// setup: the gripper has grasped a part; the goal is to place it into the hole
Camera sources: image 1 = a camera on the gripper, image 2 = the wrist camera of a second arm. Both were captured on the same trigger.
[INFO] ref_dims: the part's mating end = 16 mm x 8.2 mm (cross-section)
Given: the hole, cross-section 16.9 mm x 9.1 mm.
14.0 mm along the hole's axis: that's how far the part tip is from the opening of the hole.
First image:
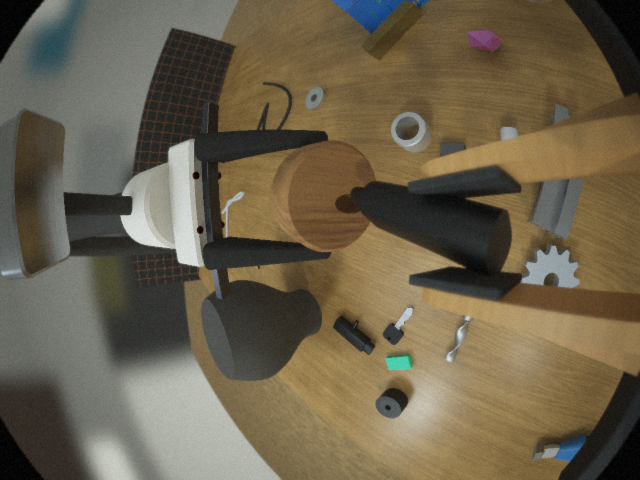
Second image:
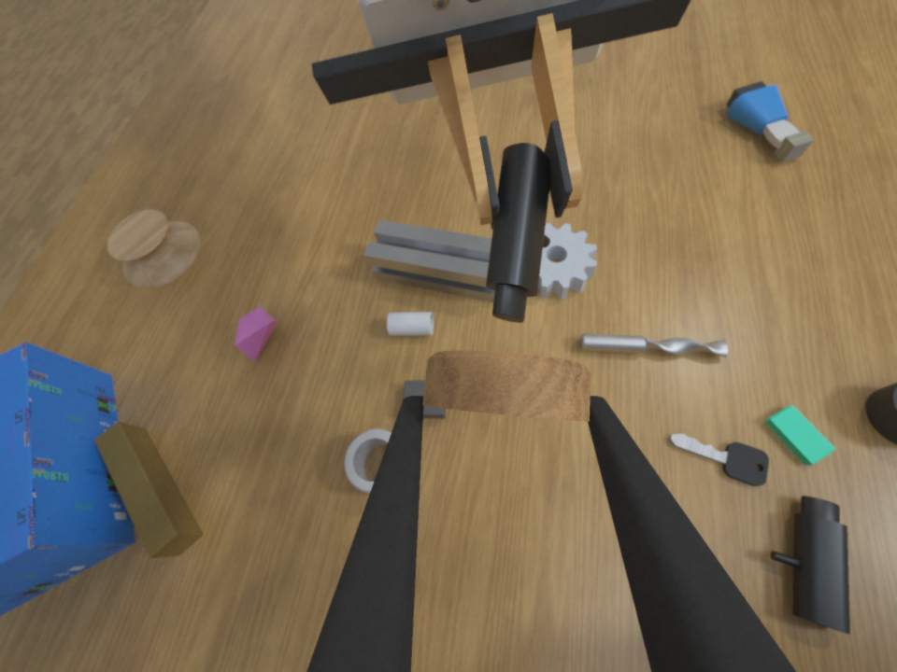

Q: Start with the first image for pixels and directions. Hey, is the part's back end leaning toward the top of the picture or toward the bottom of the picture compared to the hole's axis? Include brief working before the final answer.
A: Tip at (363, 201)
50 mm back along its center line: (484, 241)
If it were straight, that would be at (490, 232)
The difference has a component of 10.4 px toward the bottom of the picture
At about 4.15 px/mm, that's 10.4 / 4.15 = 2.5 mm
Its back end leans asin(2.5 / 50) = 3° that way, so its tip points toward the top of the picture
So: Down

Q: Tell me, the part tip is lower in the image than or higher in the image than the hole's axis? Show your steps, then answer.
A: Tip at (363, 201), hole at (350, 203)
Gap along the axis ≈ 14.0 mm
Pushed straight in, it lands at (343, 197)
Its miss has a component of 5.1 px toward the top of the picture
Scale that way ≈ 2.24 px/mm
Offset = 5.1 / 2.24 = 2.3 mm
So: Higher

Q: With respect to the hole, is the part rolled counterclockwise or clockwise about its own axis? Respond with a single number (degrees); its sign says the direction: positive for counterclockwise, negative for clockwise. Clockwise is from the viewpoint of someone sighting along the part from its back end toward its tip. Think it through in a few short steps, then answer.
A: Across its tip, its midline runs from (358, 209) to (369, 193)
Matched to the hole, that would run from (362, 210) to (365, 191)
So it's rolled about 32° clockwise
So: -32

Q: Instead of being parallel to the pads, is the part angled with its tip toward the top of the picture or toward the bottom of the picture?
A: Up

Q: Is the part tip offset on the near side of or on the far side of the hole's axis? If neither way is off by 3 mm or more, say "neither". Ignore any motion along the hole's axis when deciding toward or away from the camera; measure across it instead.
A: Near side

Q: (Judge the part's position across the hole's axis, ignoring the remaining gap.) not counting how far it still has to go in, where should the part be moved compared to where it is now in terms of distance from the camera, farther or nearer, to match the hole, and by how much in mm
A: farther, 4.8 mm

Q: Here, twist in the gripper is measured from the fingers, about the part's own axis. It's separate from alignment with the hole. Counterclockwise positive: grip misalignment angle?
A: -31°

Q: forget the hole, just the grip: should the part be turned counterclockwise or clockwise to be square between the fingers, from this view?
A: counterclockwise
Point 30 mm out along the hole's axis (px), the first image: (401, 216)
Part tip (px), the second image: (508, 318)
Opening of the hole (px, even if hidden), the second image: (513, 363)
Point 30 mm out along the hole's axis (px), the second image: (519, 276)
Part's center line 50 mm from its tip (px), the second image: (526, 172)
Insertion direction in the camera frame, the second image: [-0.09, 0.99, -0.14]
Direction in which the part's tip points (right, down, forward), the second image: [-0.13, 0.99, -0.08]
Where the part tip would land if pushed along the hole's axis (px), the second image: (505, 361)
